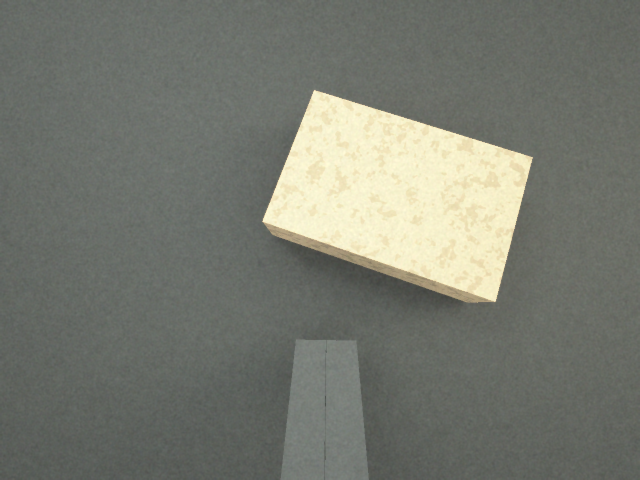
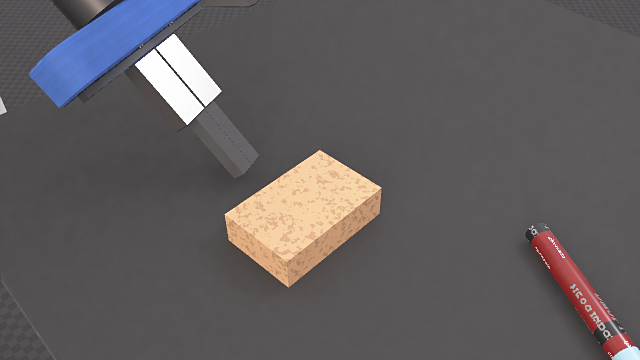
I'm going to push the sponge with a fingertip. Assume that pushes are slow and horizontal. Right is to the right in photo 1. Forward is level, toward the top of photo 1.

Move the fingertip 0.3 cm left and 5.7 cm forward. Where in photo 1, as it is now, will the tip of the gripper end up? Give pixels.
(319, 213)

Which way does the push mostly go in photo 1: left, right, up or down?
up

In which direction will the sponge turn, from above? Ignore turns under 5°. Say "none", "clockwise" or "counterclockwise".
clockwise

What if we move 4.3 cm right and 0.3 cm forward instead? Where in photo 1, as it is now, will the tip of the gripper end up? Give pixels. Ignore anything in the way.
(433, 343)

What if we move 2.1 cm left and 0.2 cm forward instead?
(273, 343)

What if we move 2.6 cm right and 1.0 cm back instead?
(391, 377)
